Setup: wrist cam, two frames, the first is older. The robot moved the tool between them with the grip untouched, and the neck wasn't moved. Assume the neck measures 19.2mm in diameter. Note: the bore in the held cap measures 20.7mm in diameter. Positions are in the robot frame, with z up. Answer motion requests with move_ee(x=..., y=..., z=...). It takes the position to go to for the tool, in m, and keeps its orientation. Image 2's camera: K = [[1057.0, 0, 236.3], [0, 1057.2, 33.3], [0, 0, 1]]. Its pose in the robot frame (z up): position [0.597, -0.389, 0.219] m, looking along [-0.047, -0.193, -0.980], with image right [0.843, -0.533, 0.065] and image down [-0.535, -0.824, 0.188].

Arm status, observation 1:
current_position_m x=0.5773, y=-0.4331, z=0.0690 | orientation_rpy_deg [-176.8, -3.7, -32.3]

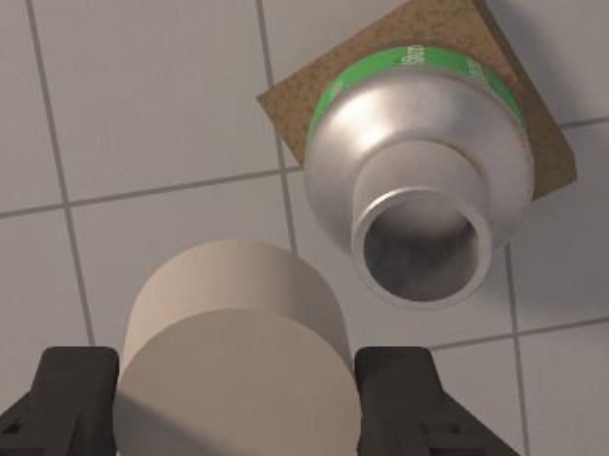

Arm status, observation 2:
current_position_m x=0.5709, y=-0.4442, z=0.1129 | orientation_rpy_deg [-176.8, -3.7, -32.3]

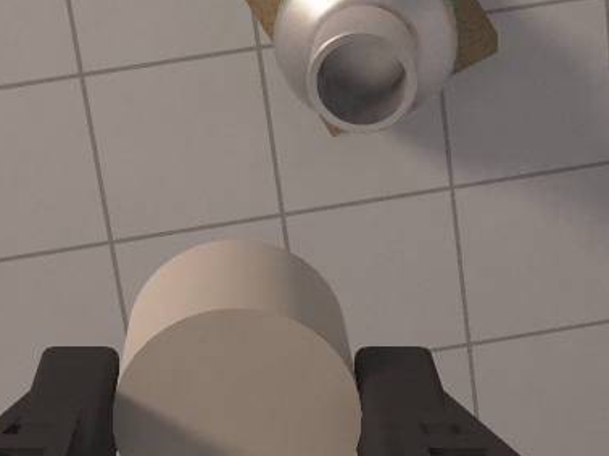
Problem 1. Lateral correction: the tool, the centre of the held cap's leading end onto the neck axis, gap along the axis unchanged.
move_ee(x=0.5852, y=-0.4449, z=0.1163)

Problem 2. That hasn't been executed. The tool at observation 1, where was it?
x=0.5773, y=-0.4331, z=0.0690
